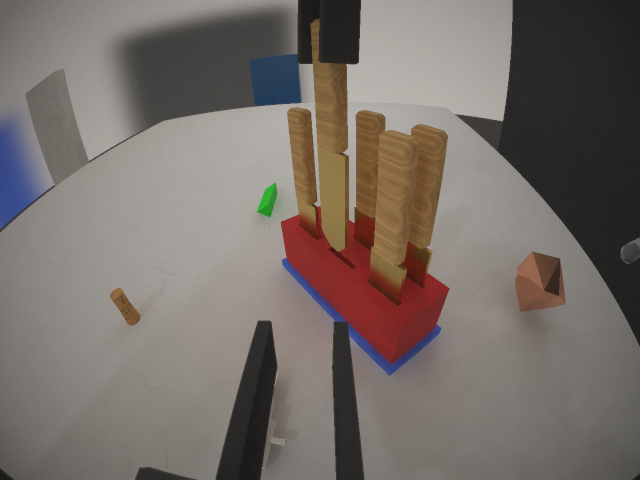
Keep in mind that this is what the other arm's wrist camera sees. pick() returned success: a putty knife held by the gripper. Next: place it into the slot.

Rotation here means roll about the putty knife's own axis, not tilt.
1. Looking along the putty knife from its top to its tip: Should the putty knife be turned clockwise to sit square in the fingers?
yes
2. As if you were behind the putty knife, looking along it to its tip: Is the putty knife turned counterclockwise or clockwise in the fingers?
counterclockwise
